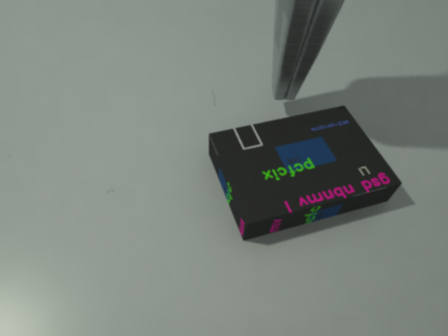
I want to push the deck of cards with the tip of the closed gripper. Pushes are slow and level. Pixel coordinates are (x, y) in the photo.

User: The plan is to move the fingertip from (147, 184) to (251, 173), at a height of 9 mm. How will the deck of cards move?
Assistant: It slides along with almost no turn.
